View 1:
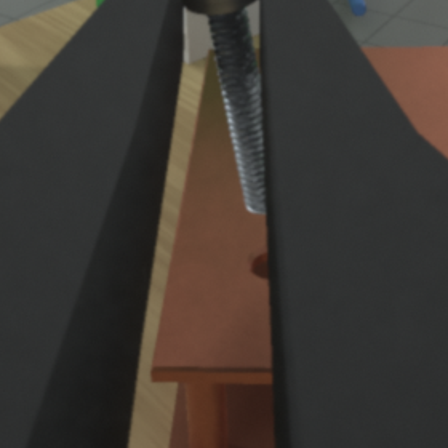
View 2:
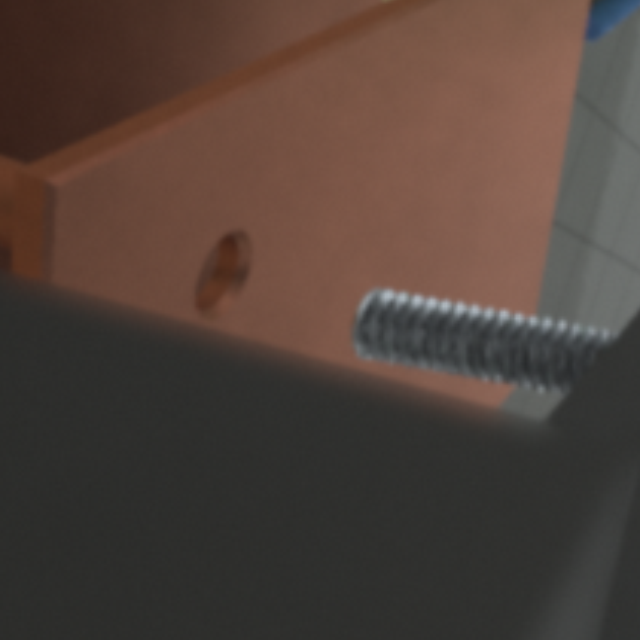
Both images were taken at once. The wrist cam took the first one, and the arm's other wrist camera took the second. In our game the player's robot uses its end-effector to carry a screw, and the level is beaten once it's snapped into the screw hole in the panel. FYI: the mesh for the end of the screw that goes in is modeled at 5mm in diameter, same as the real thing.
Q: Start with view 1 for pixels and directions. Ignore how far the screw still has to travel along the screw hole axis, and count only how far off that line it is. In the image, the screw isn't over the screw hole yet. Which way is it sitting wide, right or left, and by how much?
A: Left, 0.6 mm
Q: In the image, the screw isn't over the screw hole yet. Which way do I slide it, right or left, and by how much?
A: Right, 0.6 mm
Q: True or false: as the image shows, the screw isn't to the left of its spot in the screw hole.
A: False
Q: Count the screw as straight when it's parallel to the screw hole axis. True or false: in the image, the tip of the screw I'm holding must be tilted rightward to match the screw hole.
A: False
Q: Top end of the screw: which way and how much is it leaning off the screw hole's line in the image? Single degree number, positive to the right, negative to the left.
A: -8°
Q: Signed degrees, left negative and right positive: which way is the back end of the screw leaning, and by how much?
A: -8°
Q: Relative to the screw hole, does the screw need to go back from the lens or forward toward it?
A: Back from the lens, 1.4 mm.
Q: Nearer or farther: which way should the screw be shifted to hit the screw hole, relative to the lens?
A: Farther
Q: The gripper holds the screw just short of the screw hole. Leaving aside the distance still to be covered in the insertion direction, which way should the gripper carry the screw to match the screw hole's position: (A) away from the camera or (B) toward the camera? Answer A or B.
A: A
